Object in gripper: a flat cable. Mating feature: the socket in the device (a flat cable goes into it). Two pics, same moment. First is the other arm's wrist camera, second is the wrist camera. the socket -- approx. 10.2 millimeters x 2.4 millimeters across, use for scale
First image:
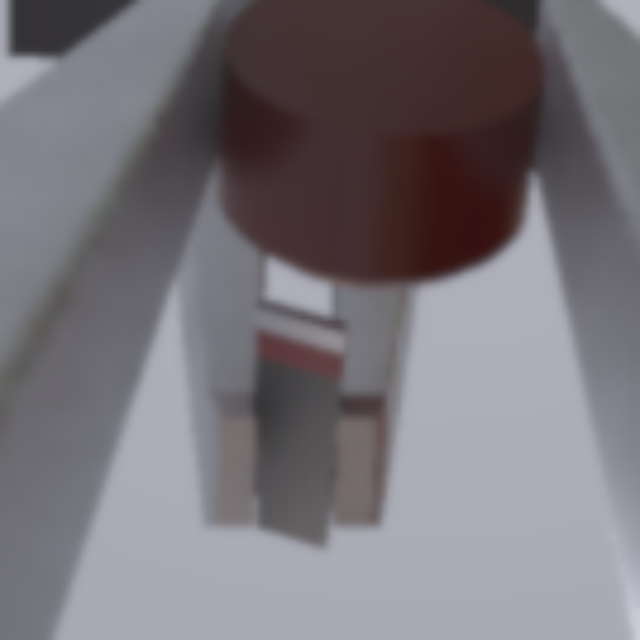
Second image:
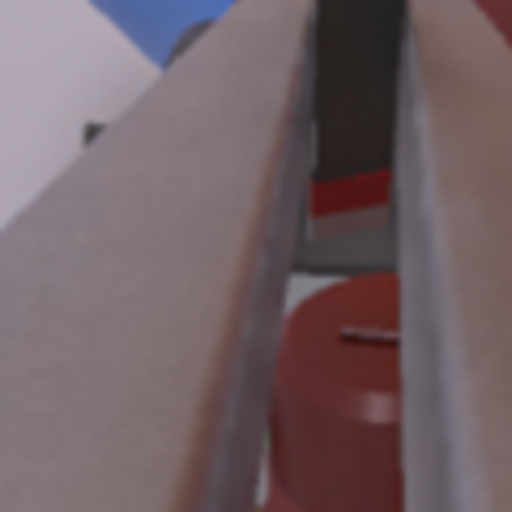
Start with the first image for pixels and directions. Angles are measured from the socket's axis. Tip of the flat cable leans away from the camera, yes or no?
No
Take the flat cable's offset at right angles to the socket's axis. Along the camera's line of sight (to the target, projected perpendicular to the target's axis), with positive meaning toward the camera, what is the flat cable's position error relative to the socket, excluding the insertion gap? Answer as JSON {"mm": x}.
{"mm": -1}
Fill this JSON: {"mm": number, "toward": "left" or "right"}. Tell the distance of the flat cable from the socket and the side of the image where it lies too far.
{"mm": 5, "toward": "left"}
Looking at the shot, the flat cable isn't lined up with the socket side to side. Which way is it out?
Left
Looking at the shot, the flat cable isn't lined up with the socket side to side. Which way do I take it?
Right
